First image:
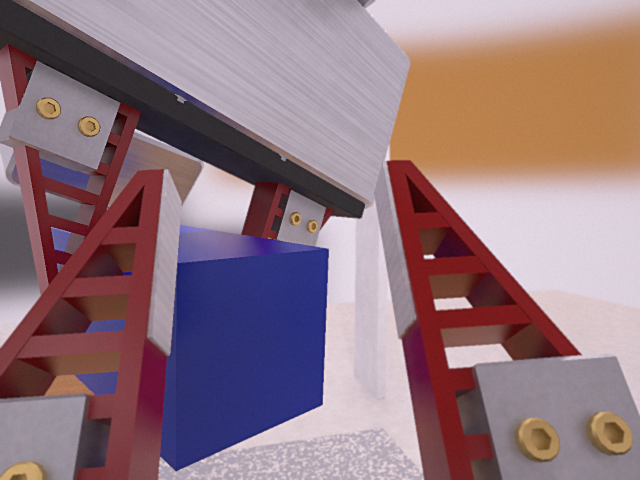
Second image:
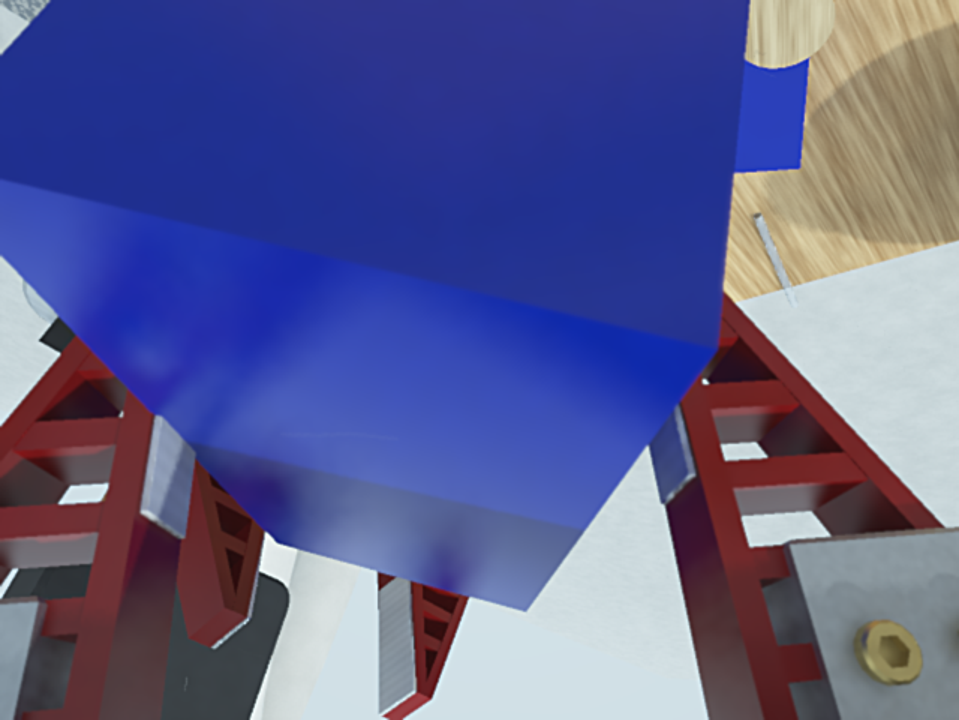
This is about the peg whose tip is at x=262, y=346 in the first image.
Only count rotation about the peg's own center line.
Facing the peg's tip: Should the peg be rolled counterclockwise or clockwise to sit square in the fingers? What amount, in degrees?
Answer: clockwise, 19°
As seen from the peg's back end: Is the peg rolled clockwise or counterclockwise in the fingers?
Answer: clockwise
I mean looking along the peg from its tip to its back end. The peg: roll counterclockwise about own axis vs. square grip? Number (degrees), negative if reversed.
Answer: +19
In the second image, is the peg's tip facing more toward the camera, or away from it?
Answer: away
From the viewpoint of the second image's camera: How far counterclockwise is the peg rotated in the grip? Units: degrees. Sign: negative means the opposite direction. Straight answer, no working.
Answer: -19
